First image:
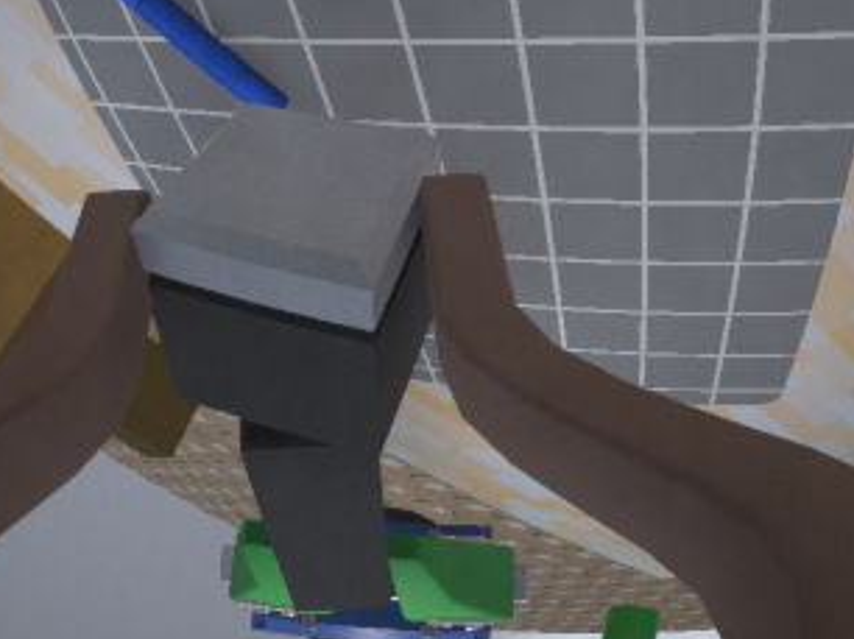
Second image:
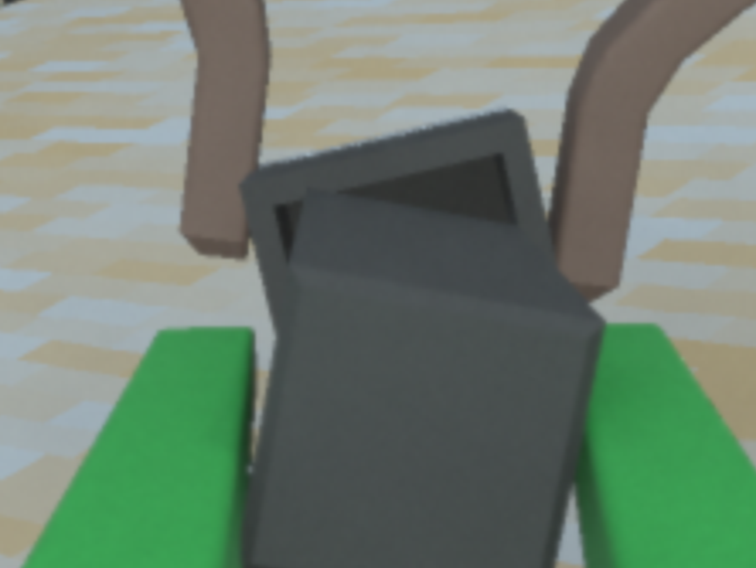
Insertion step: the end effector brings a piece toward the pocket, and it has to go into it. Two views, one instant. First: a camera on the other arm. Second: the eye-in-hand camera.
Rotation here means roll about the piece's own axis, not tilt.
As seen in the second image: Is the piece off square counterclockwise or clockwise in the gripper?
clockwise

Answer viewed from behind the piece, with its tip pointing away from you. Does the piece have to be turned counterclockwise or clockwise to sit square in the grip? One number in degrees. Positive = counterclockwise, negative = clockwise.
11

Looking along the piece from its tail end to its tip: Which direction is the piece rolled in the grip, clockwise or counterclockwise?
clockwise
